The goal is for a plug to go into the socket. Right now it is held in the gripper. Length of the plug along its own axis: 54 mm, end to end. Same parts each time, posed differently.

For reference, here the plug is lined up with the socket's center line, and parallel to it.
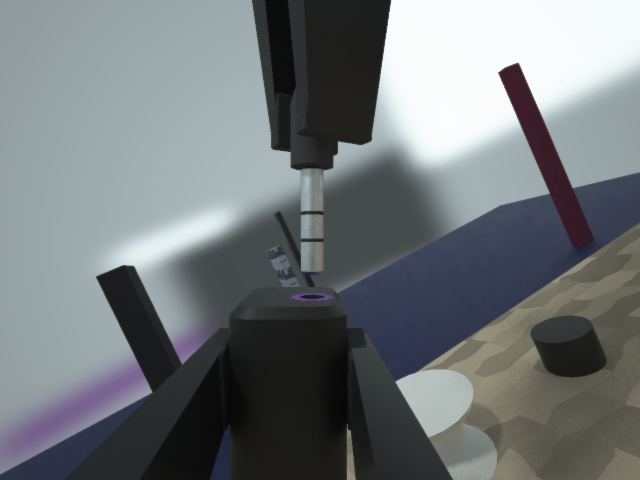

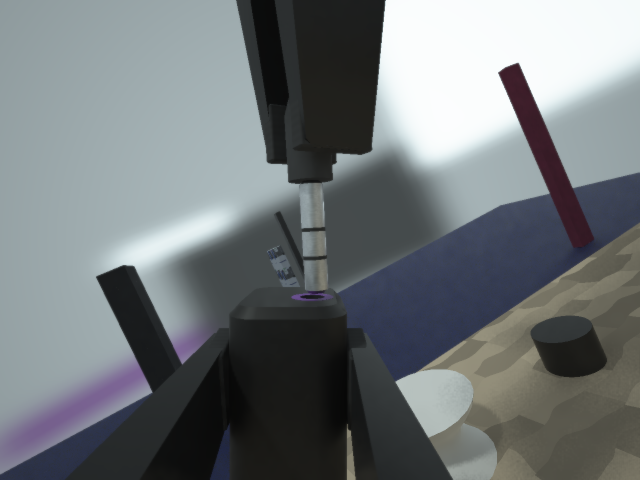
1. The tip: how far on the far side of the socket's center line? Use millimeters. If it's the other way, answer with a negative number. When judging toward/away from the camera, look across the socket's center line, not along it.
-4

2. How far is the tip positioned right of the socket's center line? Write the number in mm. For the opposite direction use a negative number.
1

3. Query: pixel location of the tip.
(317, 292)

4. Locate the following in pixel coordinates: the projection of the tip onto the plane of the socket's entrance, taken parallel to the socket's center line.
(317, 299)

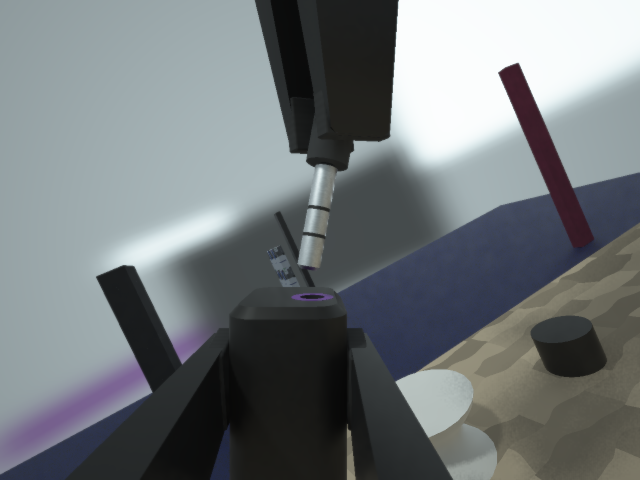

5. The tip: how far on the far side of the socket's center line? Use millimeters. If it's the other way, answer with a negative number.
-2

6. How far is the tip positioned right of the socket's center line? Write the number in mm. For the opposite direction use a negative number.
-1

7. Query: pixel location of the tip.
(308, 269)

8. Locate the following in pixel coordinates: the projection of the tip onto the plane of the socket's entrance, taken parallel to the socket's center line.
(308, 297)

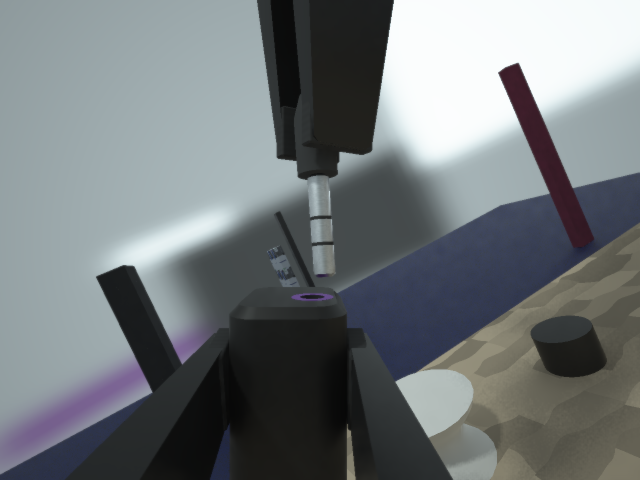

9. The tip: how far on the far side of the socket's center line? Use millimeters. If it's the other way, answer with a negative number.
3

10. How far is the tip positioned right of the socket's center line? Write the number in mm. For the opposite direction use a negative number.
4

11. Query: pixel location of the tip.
(325, 276)

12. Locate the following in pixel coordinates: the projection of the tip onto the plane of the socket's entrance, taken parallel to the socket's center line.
(325, 295)

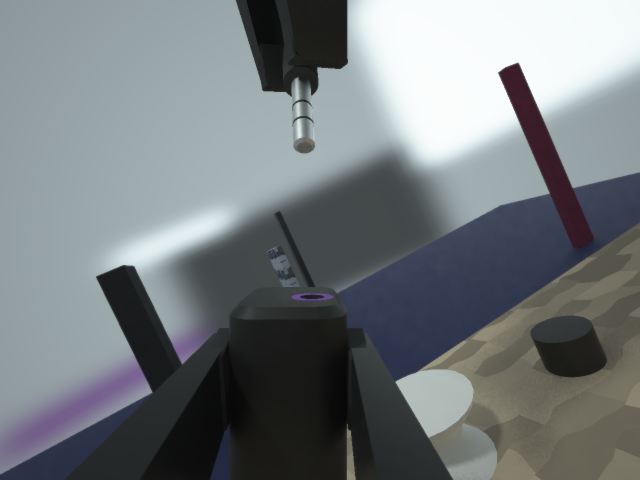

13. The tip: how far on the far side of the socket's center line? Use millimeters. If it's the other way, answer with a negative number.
4

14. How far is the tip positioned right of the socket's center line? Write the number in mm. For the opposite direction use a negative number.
-2

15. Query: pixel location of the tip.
(304, 147)

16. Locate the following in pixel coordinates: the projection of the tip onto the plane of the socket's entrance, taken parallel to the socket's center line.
(304, 294)

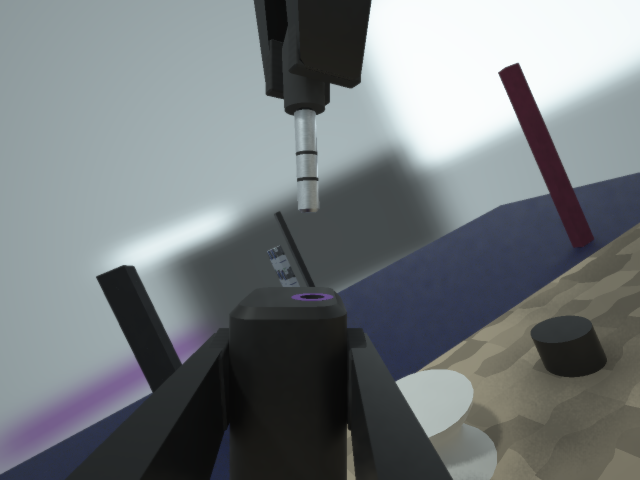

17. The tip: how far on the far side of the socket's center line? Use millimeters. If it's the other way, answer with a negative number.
5

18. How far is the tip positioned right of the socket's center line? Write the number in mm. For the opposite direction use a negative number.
-1

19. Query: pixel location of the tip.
(308, 212)

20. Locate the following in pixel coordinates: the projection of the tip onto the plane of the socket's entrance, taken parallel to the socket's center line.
(309, 293)

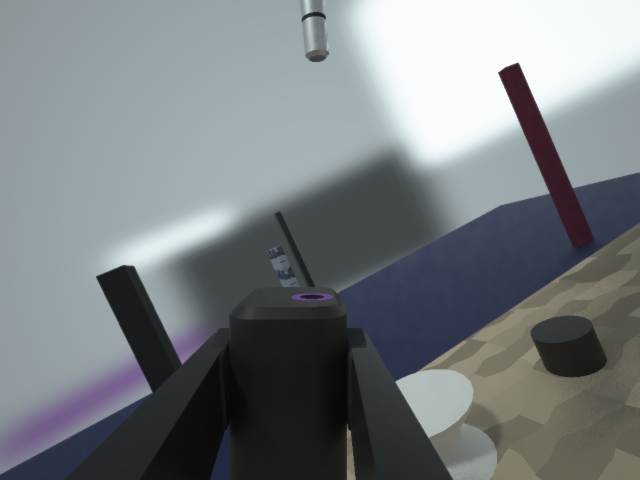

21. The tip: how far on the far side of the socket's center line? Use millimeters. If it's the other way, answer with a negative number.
-5

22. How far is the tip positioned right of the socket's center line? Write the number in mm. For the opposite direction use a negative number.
2

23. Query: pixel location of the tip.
(317, 58)

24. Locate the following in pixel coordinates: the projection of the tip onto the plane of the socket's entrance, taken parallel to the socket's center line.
(318, 300)

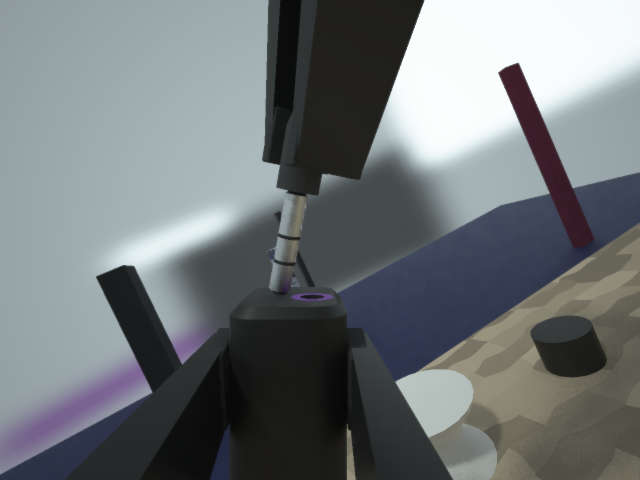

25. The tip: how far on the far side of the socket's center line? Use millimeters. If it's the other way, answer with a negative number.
6

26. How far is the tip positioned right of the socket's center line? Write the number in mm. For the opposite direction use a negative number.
-10

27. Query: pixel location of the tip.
(279, 291)

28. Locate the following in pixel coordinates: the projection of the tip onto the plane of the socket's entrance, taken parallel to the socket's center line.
(279, 294)
